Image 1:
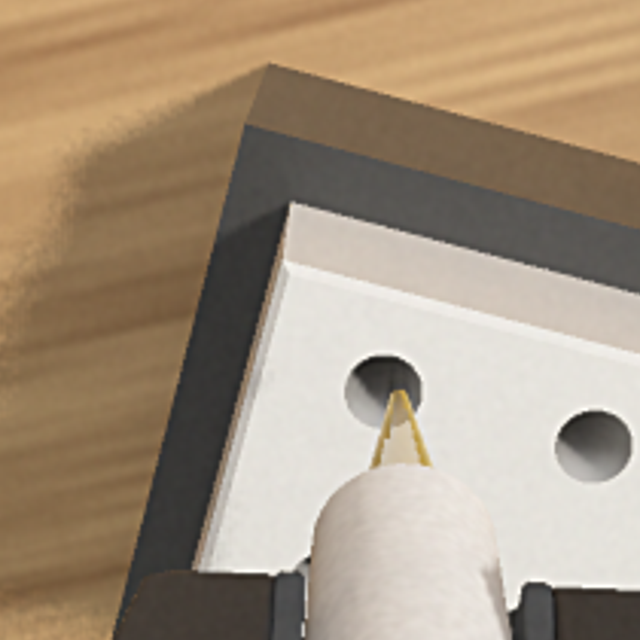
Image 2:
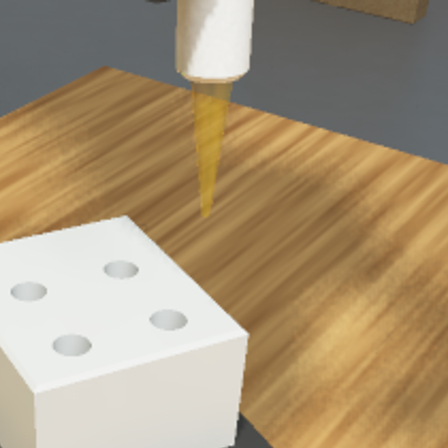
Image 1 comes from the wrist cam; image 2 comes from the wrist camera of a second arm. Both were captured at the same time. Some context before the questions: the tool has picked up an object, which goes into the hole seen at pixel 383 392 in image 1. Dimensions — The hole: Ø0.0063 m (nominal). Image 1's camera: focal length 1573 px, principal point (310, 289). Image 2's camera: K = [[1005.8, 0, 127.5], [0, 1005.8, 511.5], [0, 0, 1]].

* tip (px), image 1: (398, 397)
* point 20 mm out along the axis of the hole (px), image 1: (392, 484)
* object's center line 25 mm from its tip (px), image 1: (405, 588)
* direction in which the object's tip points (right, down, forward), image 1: [0.04, -0.32, 0.95]
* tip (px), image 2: (205, 215)
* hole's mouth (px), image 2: (168, 319)
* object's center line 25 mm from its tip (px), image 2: (213, 32)
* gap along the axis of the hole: 21.3 mm
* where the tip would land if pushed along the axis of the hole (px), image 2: (195, 337)
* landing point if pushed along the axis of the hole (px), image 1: (388, 312)

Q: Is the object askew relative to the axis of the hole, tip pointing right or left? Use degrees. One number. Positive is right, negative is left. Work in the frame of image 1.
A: 2

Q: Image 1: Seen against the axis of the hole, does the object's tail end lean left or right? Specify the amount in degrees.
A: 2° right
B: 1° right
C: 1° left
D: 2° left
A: D

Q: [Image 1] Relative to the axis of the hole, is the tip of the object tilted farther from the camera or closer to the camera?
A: closer

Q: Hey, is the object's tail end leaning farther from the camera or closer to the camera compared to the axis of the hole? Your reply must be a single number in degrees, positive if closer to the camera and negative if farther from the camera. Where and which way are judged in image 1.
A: -4

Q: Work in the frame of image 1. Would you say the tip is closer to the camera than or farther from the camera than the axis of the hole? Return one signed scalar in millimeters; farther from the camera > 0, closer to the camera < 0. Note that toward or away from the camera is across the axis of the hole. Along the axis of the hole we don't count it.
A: -6.5

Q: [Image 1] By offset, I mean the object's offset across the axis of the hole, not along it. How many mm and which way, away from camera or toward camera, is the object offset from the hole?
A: 6.5 mm toward the camera.
